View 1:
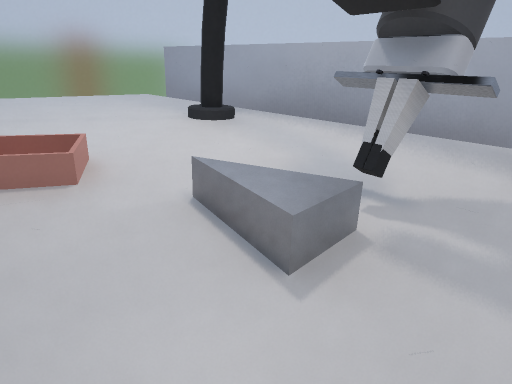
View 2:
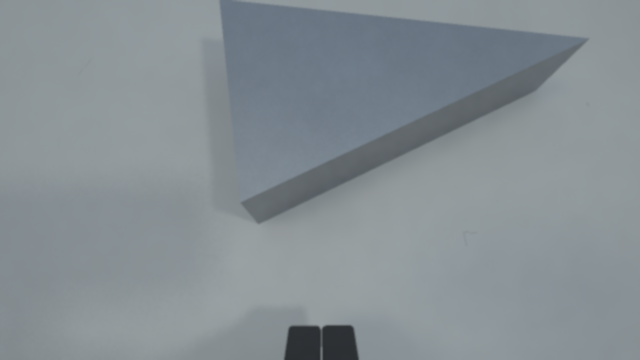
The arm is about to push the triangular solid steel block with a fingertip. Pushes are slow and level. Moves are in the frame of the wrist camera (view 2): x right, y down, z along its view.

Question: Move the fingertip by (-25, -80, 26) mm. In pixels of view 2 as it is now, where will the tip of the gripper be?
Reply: (244, 73)

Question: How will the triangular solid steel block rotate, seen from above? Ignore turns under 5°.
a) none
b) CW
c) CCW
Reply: b
